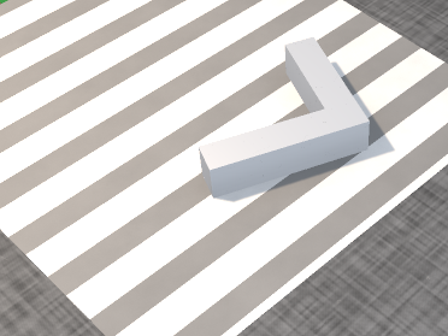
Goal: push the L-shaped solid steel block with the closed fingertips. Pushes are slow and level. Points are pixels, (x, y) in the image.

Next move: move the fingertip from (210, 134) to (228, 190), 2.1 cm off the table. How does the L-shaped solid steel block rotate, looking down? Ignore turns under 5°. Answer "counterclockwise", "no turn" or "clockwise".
counterclockwise
